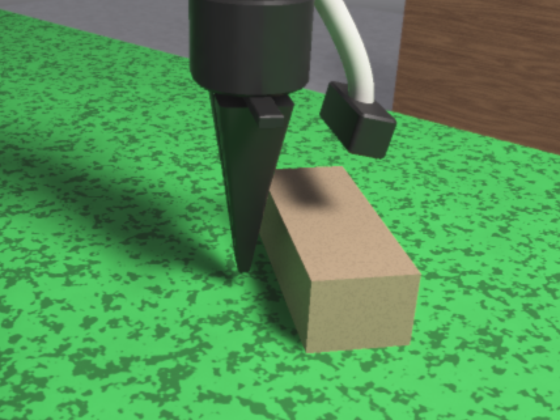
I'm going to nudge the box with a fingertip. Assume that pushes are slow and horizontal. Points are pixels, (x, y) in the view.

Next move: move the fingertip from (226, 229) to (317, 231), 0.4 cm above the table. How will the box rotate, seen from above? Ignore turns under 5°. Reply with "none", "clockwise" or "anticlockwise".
clockwise
